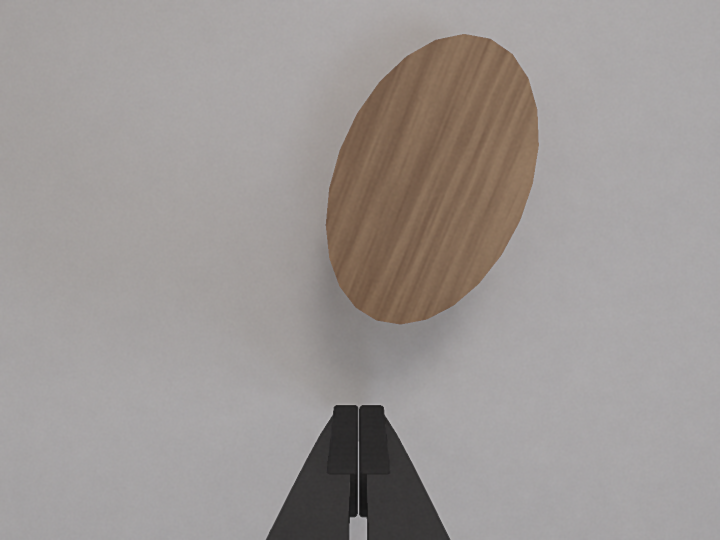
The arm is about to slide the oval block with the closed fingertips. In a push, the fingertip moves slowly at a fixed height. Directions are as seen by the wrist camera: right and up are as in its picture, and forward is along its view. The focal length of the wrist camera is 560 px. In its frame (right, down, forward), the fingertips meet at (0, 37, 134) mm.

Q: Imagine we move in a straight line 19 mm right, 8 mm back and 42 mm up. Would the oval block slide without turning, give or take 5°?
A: No

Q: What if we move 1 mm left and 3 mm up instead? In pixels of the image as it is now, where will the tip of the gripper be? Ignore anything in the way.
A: (356, 410)
